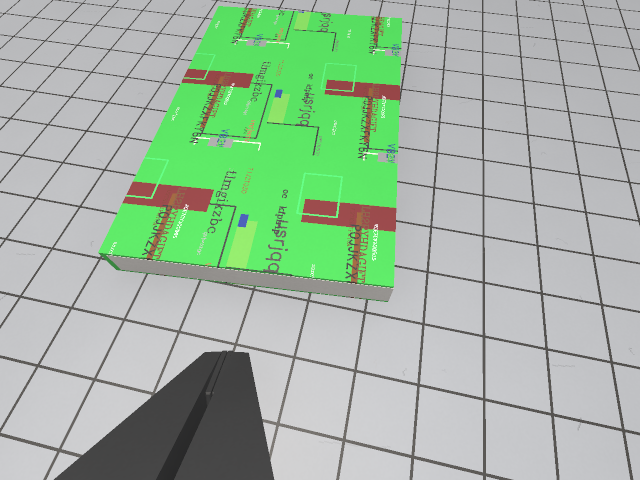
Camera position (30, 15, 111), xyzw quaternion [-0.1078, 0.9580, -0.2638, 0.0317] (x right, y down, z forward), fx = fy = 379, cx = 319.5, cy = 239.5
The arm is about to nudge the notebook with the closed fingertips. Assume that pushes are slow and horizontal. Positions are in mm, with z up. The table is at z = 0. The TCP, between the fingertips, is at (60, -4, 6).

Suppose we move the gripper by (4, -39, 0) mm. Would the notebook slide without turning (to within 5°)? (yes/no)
yes

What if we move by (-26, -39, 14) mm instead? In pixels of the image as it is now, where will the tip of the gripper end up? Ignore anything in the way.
(354, 230)

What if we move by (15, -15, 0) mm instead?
(197, 296)

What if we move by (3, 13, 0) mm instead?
(200, 407)

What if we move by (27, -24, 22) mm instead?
(145, 223)

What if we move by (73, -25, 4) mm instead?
(35, 225)
